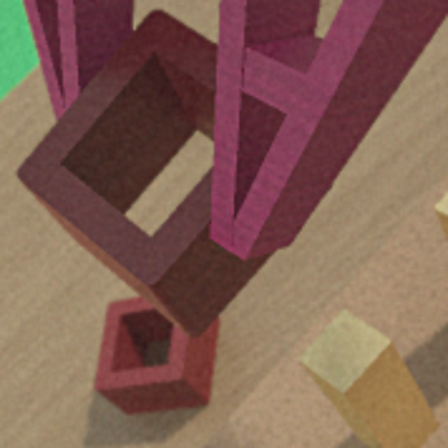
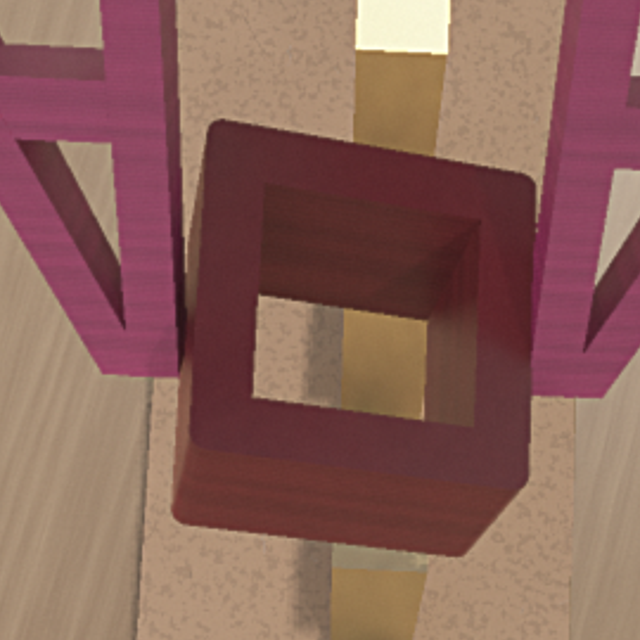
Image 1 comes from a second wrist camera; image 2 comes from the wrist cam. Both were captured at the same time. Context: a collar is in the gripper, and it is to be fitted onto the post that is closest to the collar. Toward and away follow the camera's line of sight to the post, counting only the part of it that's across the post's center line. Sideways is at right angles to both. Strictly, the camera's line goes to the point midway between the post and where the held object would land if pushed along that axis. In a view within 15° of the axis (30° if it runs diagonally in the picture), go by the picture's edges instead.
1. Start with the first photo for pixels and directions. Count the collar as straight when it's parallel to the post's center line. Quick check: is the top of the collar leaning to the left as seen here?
No.

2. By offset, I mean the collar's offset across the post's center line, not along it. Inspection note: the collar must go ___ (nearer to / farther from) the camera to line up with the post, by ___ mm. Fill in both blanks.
Nearer to, 4 mm

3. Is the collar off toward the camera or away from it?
away

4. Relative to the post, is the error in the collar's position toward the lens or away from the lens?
Away from the lens

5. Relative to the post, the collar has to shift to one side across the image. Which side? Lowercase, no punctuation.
right

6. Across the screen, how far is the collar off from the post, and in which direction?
4 mm to the left

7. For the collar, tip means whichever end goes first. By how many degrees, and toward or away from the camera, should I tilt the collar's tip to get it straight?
11 degrees, toward the camera.

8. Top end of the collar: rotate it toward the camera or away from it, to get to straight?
Away

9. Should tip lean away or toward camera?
toward
